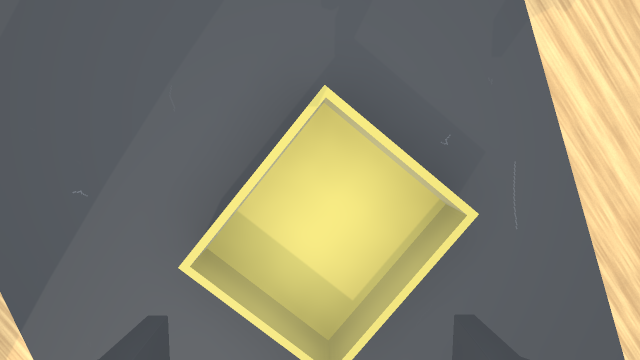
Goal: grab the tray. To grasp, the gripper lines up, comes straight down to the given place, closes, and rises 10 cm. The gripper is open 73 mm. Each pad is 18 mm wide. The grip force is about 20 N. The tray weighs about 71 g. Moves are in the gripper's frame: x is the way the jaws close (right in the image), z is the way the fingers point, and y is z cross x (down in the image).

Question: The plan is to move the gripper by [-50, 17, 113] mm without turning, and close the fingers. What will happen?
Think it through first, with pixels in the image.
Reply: Open fingertips: [154, 264] and [287, 264]
Their height above the table: 5 mm
Way in: clear.
The fingers overlap it by 27 mm from their tips.
Width at the pads: 28 mm
Once gripped, the pads press on it about 15° from head-on.
Weight: about 71 g
Center of mass: [326, 229], 63 mm horizontally from the middle of where it's gripped
The pads can hold that.
Answer: It's held firmly, and lifts cleanly.
